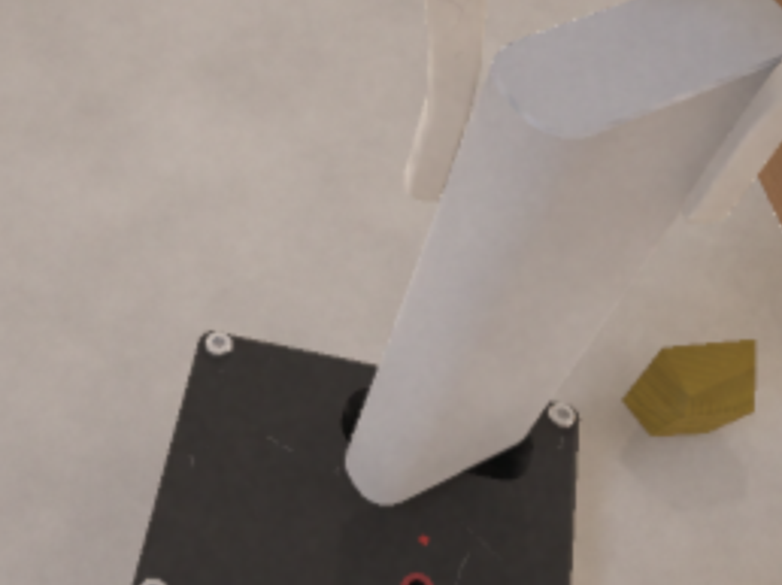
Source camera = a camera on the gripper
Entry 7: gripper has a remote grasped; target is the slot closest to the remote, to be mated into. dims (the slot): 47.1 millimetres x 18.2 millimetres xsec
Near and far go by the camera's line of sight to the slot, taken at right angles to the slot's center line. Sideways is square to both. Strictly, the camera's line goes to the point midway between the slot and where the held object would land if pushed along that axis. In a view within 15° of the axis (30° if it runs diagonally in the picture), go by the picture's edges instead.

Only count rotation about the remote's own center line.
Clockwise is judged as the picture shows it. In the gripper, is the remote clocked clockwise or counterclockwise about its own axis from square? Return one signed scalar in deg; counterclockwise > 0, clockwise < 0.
31
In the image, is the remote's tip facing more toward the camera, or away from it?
away
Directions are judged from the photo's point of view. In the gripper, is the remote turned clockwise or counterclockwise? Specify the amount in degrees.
counterclockwise, 31°
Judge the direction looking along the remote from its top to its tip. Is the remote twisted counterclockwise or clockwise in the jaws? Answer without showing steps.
counterclockwise
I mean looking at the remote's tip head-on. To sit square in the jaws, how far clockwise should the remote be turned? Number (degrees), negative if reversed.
-31
